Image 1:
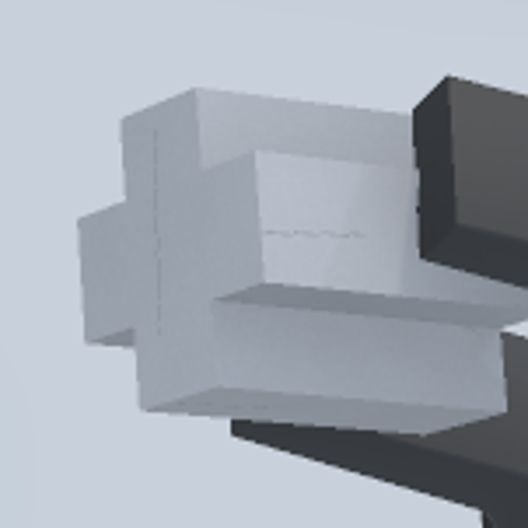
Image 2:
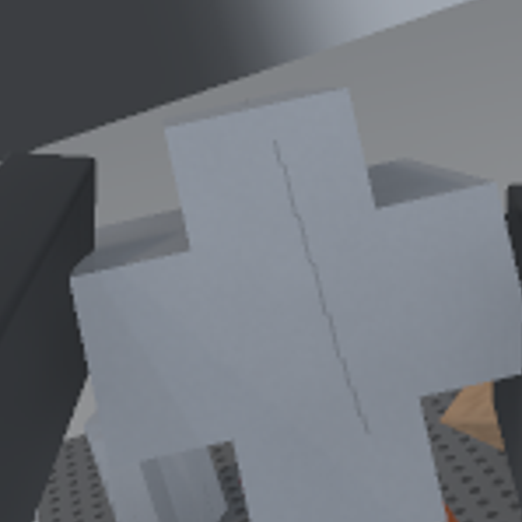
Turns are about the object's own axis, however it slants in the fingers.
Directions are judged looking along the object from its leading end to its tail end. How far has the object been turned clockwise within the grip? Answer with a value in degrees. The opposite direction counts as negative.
16
